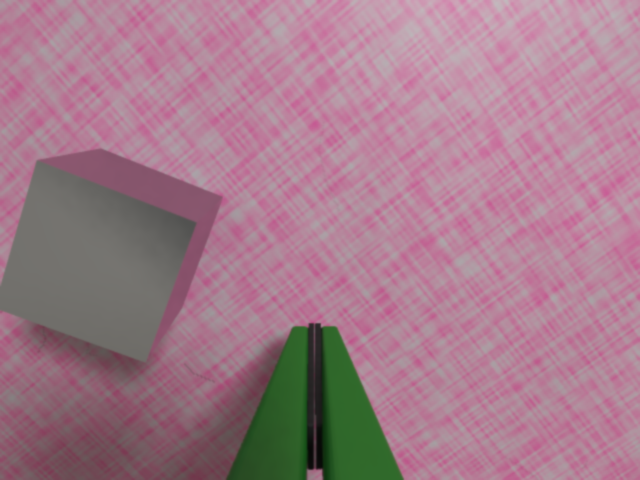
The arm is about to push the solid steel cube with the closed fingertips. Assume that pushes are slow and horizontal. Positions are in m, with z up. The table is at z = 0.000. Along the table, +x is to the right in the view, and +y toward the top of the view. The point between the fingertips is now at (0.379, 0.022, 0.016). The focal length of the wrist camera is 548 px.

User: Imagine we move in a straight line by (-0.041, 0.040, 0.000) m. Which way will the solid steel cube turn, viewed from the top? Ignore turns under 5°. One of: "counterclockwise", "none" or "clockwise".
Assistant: counterclockwise

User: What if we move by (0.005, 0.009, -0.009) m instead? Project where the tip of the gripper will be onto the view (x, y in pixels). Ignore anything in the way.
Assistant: (332, 297)

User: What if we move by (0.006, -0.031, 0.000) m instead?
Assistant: (338, 452)

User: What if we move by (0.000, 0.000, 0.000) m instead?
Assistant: (314, 344)
